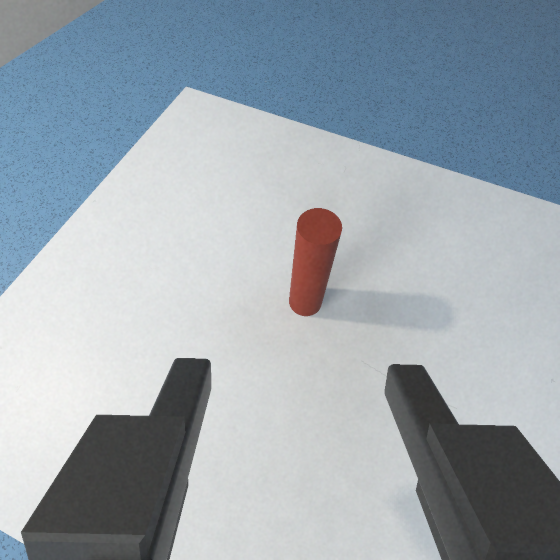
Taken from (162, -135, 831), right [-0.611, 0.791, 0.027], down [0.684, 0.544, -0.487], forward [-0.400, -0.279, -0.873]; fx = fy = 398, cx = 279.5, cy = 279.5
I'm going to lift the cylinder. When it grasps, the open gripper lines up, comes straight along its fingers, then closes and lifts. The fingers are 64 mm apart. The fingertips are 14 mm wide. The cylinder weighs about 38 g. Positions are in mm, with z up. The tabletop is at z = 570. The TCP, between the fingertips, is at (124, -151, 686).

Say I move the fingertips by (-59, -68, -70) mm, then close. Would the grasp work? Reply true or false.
false

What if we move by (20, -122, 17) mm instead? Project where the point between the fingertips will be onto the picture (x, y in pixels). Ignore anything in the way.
(24, 215)

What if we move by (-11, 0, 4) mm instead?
(316, 351)

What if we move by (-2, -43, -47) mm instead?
(226, 347)

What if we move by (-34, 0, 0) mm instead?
(348, 311)

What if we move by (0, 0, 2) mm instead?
(299, 375)

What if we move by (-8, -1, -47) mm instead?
(300, 390)

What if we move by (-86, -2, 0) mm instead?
(406, 226)

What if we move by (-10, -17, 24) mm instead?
(280, 303)
